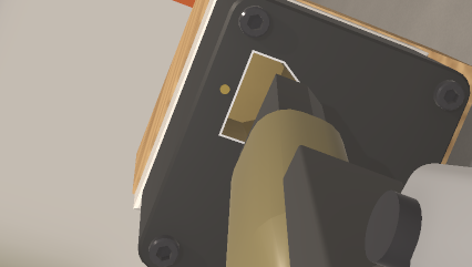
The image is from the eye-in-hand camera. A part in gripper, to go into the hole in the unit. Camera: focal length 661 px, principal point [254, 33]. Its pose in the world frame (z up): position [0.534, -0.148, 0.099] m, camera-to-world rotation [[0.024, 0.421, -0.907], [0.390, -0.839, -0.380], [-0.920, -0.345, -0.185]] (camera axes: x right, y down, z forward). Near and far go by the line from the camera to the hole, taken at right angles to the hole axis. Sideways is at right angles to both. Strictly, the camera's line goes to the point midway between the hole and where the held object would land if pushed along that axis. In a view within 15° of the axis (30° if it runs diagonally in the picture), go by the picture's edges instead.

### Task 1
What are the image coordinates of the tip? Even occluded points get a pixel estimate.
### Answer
[283, 123]
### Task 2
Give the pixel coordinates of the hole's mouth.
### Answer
[262, 102]
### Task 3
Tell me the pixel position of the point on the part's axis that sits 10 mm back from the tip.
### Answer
[285, 148]
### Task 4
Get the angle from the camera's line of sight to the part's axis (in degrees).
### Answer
26.0
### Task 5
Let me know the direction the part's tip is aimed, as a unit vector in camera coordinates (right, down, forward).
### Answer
[0.00, -0.31, 0.95]
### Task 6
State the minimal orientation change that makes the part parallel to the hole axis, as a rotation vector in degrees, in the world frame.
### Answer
[-1, 4, 11]
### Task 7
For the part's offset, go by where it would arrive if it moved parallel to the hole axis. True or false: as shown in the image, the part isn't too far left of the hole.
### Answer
True
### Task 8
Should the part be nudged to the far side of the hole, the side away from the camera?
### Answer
No
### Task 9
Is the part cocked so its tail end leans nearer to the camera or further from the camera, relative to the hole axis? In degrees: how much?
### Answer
4.0 deg further
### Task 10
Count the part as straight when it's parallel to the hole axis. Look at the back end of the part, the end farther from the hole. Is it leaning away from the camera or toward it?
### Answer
Away
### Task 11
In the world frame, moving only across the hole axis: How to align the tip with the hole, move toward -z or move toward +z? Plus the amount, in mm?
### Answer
2 mm +z
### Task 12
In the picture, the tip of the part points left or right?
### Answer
right
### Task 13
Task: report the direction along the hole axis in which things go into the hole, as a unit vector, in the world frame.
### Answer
[-0.96, -0.29, 0.00]
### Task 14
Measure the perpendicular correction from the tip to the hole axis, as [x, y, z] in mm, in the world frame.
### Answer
[0.0, -0.1, 2.2]
